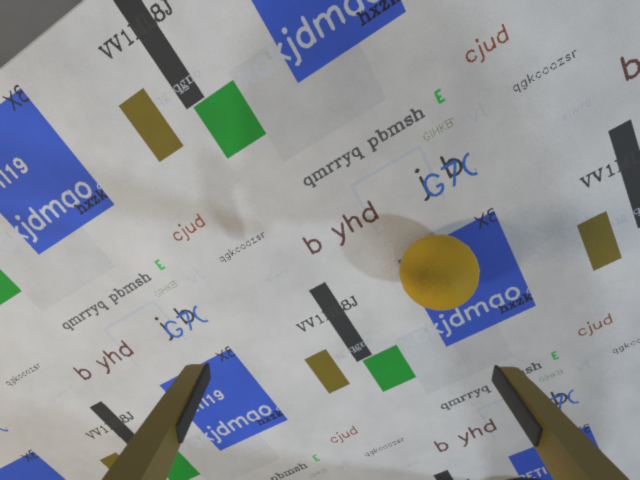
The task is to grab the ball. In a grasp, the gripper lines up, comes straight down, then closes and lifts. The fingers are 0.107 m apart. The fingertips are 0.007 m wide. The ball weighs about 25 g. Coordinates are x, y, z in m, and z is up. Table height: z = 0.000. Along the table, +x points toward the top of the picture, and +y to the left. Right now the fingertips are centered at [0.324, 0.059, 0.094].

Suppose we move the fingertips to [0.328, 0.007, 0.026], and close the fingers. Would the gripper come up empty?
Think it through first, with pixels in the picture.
Open fingertips: [338, 283] and [528, 284]
Their height above the table: 0.026 m
Way in: clear.
The fingers overlap it by 0.017 m from their tips.
Width at the pads: 0.041 m
Once gripped, the pads press on it about 10° from head-on.
Weight: about 25 g
Center of mass: [437, 271], 0.005 m horizontally from the middle of where it's gripped
The pads can hold that.
Answer: No.
